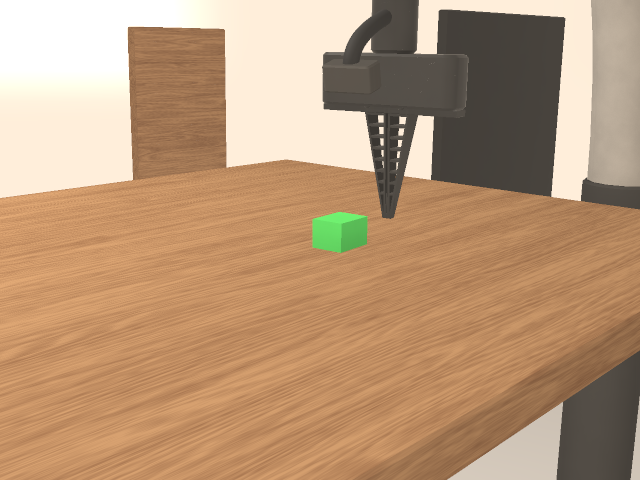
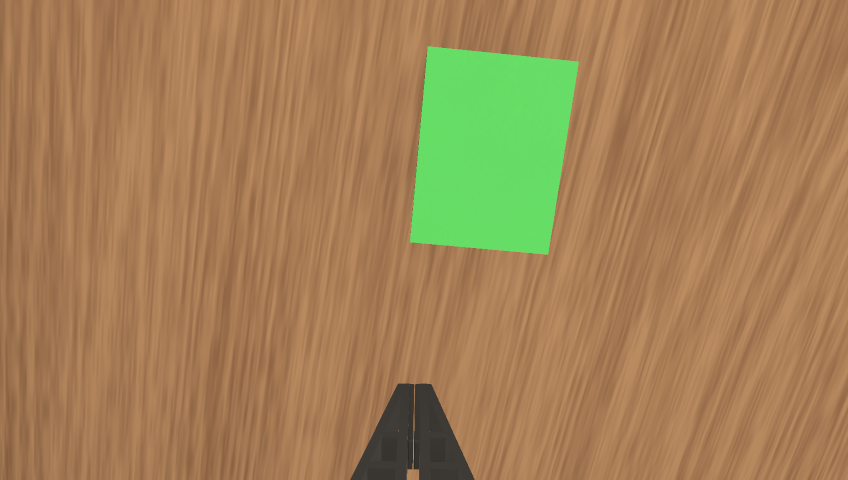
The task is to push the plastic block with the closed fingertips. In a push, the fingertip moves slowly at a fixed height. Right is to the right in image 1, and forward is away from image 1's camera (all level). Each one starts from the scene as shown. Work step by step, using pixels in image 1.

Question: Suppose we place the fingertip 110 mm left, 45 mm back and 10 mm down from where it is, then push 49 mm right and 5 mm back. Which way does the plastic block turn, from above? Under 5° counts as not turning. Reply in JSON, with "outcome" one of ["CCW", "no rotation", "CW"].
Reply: Center of mass: [340, 231]
Path: [267, 237] to [323, 239]
Looking along the push, its line passes 7 mm right of the center of mass.
Pushing on the right turns it counterclockwise.
Answer: {"outcome": "CCW"}

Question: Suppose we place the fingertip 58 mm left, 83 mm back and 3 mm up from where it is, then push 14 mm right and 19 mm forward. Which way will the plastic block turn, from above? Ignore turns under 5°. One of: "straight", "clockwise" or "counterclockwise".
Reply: Center of mass: [340, 231]
Path: [326, 233] to [343, 229]
Looking along the push, its line passes 13 mm right of the center of mass.
Pushing on the right turns it counterclockwise.
Answer: counterclockwise

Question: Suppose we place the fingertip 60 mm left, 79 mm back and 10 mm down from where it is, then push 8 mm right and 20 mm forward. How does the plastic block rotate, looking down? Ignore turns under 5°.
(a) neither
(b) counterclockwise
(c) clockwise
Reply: Center of mass: [340, 231]
Path: [323, 247] to [333, 242]
The line of the push goes through the center of mass.
That leaves almost no lever to turn it.
Answer: a

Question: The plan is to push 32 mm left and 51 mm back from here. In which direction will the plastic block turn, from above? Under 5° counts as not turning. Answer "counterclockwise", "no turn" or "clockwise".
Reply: Center of mass: [340, 231]
Path: [388, 217] to [356, 229]
Looking along the push, its line passes 15 mm left of the center of mass.
Pushing on the left turns it clockwise.
Answer: clockwise

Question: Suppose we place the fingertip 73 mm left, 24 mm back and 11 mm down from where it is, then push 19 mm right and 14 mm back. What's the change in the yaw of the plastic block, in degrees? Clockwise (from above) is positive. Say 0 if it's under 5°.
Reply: Center of mass: [340, 231]
Path: [309, 233] to [330, 237]
The line of the push goes through the center of mass.
That leaves almost no lever to turn it.
Answer: 0

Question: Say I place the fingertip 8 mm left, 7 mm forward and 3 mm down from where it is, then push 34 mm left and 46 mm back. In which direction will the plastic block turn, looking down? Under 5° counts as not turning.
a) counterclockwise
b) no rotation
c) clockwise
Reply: Center of mass: [340, 231]
Path: [378, 219] to [344, 229]
The line of the push goes through the center of mass.
That leaves almost no lever to turn it.
Answer: b

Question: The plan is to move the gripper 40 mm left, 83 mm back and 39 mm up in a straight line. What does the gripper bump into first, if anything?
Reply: Path of the gripper's tip: [388, 217] to [348, 191]
Height above the table: 17 mm to 56 mm
Nothing is in the way.
Answer: Nothing

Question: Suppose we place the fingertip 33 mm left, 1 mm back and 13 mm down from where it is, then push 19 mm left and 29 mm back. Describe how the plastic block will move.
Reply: Center of mass: [340, 231]
Path: [352, 230] to [332, 237]
Looking along the push, its line passes 12 mm right of the center of mass.
Pushing on the right turns it counterclockwise.
Answer: It slides, and turns counterclockwise by about 15° (seen from above).
